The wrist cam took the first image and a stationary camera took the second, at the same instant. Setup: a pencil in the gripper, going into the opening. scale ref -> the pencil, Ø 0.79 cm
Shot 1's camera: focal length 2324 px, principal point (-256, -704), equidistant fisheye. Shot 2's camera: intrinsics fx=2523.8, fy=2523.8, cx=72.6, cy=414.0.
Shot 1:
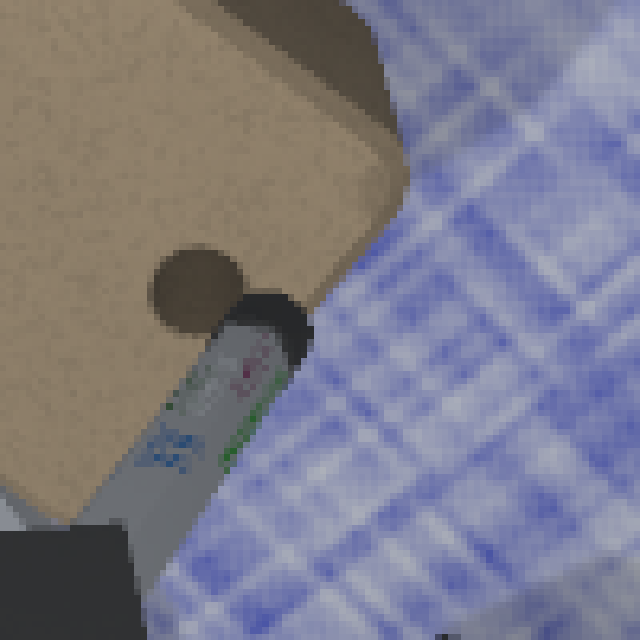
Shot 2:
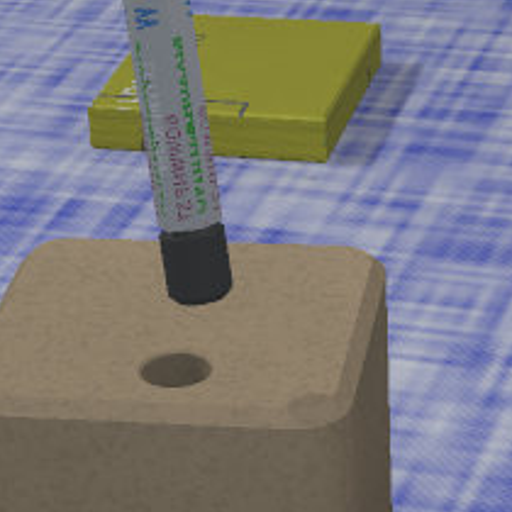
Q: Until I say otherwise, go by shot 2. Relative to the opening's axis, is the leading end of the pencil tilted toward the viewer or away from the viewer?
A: Toward

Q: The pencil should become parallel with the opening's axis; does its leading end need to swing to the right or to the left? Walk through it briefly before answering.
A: Leading end at (201, 298)
30 mm back along its center line: (164, 52)
If it were straight, that would be at (186, 66)
The difference has a component of 20.9 px to the left
At about 8.69 px/mm, that's 20.9 / 8.69 = 2.4 mm
Its rear end leans asin(2.4 / 30) = 5° that way, so its leading end points to the right
=> Left

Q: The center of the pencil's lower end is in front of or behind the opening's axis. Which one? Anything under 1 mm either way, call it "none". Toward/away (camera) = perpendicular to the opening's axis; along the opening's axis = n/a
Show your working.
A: Shot 2: leading end at (201, 298), opening at (176, 368)
Shot 1: leading end at (270, 328), opening at (198, 292)
Let g be the gap along the axis, d the offset away from shot 2's camera, and s the offset to the right in shot 2
s ≈ 3.7 mm
In shot 2 it looks 8.2 mm out along the axis: 0.87 g + 0.5 d = 8.2
In shot 1 it looks 6.4 mm across the axis (right is positive): -0.91 d + 0.41 s = 6.4
Solving: g = 12.5 mm, d = -5.4 mm
=> In front
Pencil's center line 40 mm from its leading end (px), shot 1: (145, 506)
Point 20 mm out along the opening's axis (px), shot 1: (194, 372)
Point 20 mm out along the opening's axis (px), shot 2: (165, 224)
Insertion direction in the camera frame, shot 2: [0.09, 0.86, 0.51]
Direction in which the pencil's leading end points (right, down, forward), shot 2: [0.16, 0.94, 0.30]
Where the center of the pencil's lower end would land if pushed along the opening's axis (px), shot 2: (207, 387)
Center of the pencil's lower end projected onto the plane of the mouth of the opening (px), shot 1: (268, 281)

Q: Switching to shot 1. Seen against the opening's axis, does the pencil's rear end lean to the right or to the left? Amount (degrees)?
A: Left, 13°

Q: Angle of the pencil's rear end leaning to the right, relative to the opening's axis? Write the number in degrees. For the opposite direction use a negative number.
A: -13
